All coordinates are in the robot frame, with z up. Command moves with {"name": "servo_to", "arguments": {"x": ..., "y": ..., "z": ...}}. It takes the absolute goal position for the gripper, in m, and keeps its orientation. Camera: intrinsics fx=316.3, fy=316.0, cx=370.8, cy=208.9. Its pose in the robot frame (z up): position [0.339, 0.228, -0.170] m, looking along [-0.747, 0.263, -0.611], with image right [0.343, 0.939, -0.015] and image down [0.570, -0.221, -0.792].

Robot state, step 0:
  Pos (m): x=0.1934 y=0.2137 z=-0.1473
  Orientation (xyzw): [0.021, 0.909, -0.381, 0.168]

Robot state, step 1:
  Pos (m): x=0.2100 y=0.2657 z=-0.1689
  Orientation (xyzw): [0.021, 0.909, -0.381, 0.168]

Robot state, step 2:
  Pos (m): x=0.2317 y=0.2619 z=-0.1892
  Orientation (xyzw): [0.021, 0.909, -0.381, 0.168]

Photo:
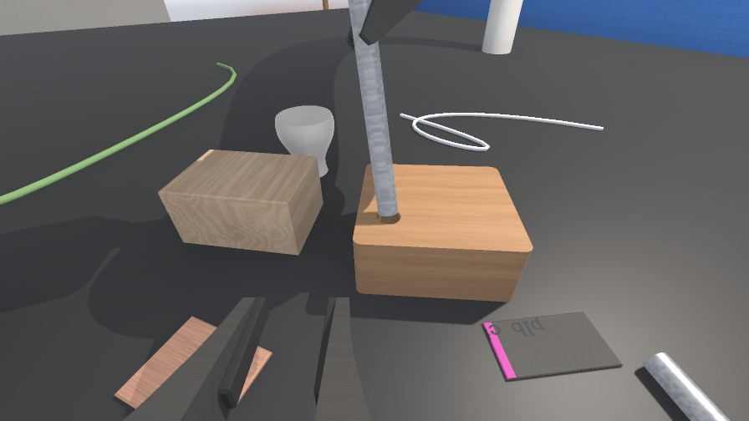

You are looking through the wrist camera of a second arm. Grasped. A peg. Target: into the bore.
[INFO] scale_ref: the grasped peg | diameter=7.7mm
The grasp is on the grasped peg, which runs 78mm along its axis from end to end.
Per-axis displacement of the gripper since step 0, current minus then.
x=0.0383 y=0.0482 z=-0.0419

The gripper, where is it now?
x=0.2317 y=0.2619 z=-0.1892

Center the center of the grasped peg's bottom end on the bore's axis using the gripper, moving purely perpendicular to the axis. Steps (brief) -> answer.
Now at x=0.2317 y=0.2619 z=-0.1892
Move by x=-0.0002 y=0.0003 z=0.0000
x: 0.2317 - 0.0002 = 0.2315
y: 0.2619 + 0.0003 = 0.2622
z: -0.1892 + 0.0000 = -0.1892
Answer: {"name": "servo_to", "arguments": {"x": 0.2315, "y": 0.2622, "z": -0.1892}}

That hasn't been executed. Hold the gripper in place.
{"name": "servo_to", "arguments": {"x": 0.2317, "y": 0.2619, "z": -0.1892}}
